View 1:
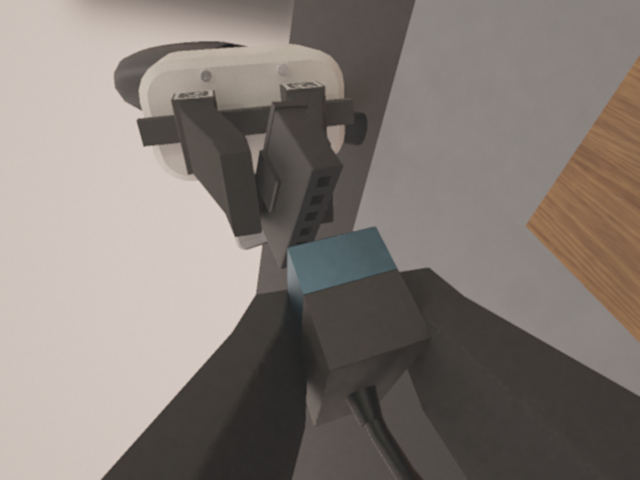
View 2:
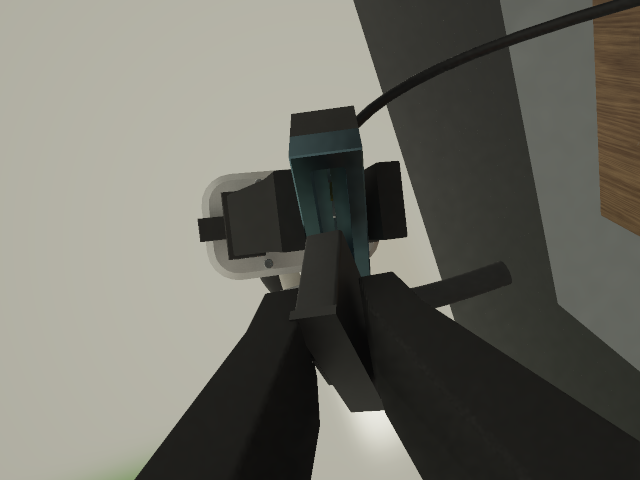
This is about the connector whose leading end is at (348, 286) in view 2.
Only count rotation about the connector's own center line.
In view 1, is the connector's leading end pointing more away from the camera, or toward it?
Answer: Toward

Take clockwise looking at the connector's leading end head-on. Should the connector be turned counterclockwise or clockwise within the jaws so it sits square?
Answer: Counterclockwise

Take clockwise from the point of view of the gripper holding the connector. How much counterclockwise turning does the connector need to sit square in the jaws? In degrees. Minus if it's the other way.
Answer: -12
